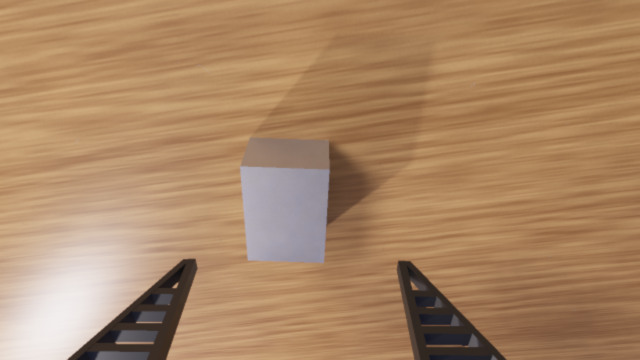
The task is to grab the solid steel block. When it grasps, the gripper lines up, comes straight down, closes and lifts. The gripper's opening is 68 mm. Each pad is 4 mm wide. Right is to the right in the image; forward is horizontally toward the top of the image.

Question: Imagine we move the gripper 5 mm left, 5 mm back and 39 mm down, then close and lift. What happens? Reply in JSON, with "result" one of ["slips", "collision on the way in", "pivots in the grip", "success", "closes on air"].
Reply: {"result": "success"}
